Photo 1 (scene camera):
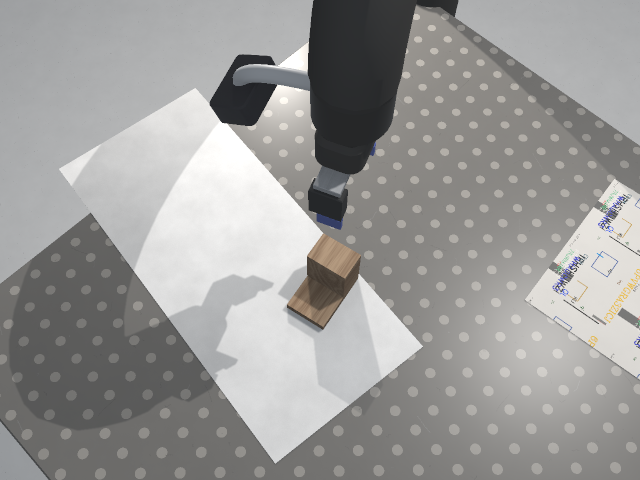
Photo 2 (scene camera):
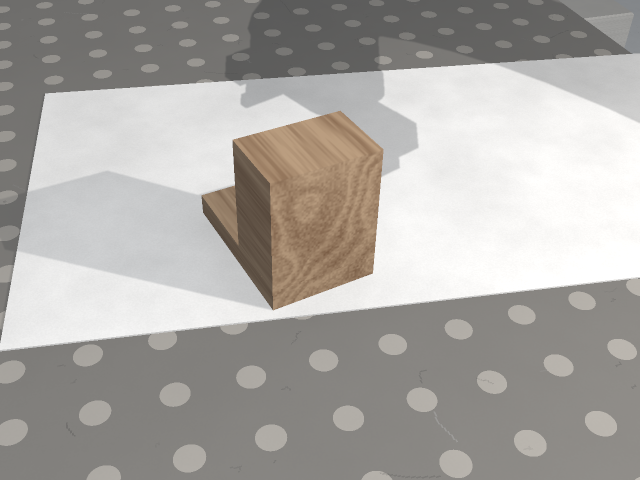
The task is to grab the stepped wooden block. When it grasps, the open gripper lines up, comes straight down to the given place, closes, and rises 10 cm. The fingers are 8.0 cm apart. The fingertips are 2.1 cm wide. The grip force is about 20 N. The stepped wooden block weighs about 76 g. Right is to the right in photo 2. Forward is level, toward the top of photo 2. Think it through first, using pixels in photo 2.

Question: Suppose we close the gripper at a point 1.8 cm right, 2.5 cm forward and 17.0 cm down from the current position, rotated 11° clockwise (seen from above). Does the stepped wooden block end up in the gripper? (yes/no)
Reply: Open fingertips: (316, 159) and (412, 258)
Their height above the table: 2.6 cm
Way in: clear.
The fingers overlap it by 3.8 cm from their tips.
Width at the pads: 3.2 cm
Once gripped, the pads press on it head-on.
Weight: about 76 g
Center of mass: (299, 211), 2.4 cm horizontally from the middle of where it's gripped
The pads can hold that.
Answer: yes
